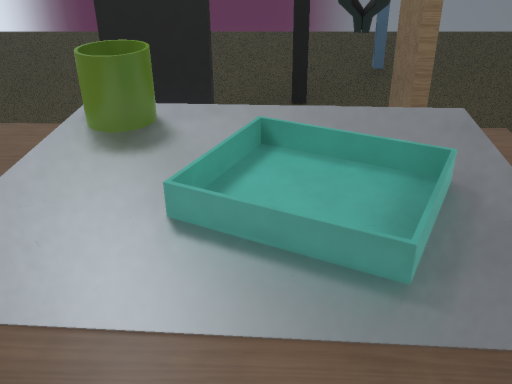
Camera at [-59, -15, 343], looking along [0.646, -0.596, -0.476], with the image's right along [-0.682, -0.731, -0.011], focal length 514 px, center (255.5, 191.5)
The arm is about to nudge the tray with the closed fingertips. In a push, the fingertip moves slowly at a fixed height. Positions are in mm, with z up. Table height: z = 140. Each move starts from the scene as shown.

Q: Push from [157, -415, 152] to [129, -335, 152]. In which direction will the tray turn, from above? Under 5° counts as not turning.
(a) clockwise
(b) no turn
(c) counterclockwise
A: a

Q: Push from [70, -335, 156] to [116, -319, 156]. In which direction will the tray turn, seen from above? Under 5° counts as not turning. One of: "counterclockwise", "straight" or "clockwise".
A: straight

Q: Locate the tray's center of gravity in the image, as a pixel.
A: [317, 188]

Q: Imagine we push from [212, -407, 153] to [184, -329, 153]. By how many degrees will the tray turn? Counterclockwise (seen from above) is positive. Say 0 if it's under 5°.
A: 0

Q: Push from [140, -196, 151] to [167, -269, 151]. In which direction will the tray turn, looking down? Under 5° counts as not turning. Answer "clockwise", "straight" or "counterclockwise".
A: straight
